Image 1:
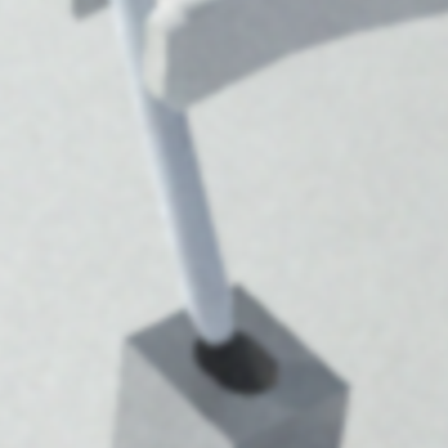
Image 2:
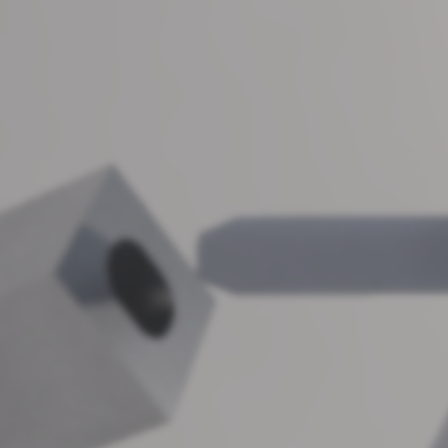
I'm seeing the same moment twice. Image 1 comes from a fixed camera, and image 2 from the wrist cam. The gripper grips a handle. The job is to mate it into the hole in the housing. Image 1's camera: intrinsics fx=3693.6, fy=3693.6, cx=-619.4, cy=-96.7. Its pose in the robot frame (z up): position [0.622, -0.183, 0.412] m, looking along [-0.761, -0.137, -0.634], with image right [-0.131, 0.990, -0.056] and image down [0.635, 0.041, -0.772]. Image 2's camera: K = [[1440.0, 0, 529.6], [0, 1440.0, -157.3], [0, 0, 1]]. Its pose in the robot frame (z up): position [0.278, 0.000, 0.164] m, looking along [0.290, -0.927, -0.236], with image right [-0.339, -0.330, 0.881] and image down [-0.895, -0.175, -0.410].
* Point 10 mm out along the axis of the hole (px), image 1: (243, 305)
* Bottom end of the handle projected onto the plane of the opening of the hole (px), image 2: (154, 274)
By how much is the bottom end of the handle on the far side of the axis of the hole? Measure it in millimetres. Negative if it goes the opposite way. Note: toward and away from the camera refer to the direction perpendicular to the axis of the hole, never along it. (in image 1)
-1.5
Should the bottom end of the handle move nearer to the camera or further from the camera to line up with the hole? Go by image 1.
Further
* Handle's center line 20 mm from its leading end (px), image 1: (180, 187)
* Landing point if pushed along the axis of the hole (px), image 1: (212, 367)
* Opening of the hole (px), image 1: (236, 362)
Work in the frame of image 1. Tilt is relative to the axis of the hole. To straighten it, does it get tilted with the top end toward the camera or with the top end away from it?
Top toward
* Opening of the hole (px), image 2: (141, 288)
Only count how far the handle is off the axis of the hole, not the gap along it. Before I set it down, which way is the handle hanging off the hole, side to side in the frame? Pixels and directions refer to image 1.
Left
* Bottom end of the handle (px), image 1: (216, 333)
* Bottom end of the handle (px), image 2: (200, 255)
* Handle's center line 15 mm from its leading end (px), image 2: (337, 255)
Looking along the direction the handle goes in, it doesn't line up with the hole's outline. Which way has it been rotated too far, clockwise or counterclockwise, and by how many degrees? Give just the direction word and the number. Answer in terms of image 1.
clockwise 27
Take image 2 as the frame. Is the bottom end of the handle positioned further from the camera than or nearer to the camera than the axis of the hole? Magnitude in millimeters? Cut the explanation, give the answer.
3.0 mm further
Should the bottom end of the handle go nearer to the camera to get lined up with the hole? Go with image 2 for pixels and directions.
Yes
